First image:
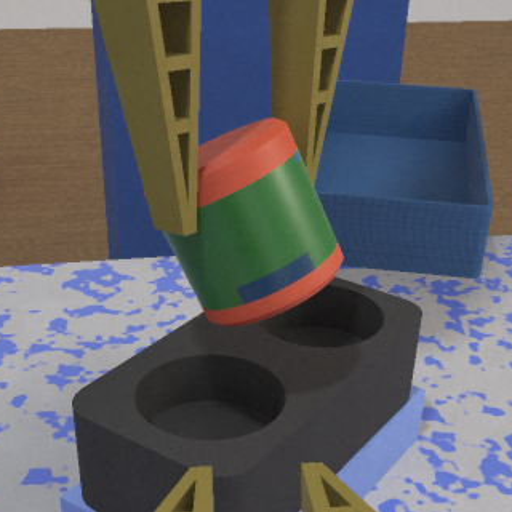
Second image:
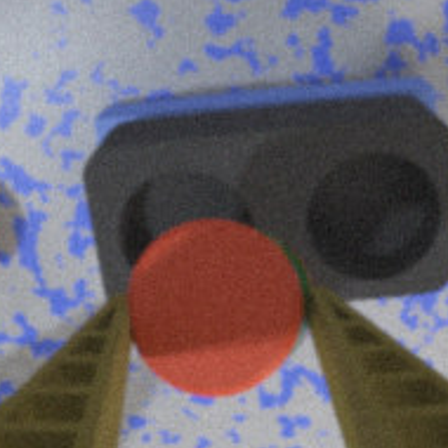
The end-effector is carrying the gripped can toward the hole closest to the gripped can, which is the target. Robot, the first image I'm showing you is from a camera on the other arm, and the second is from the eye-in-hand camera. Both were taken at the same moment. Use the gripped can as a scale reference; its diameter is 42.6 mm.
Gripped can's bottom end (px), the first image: (276, 291)
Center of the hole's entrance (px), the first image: (210, 394)
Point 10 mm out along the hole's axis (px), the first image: (210, 365)
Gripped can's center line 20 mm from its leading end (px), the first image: (247, 228)
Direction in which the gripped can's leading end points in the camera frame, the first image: [0.42, 0.82, 0.38]
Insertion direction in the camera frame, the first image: [-0.02, 0.83, 0.56]
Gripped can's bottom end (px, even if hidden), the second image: (243, 302)
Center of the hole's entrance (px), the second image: (186, 235)
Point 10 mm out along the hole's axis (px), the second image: (183, 247)
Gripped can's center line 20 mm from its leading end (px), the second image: (229, 304)
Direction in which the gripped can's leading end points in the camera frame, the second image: [0.22, 0.06, 0.97]
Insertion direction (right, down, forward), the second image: [0.05, -0.38, 0.92]
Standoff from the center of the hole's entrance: 30.2 mm
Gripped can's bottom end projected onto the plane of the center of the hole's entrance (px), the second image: (243, 259)
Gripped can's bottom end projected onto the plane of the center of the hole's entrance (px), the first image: (272, 379)
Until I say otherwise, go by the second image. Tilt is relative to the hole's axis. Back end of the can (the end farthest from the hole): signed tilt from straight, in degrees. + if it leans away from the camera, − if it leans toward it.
-24°
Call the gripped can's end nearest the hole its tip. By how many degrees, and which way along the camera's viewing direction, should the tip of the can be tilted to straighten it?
24° toward the camera
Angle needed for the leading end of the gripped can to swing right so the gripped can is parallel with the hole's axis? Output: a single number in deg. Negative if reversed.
-13
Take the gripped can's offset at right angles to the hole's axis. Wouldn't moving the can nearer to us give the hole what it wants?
Yes
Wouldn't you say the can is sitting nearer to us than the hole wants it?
No
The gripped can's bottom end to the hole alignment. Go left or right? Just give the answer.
Left
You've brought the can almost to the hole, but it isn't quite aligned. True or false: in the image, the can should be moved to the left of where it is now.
True
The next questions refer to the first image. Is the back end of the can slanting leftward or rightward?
It slants leftward.
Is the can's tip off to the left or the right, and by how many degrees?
The right, 26°
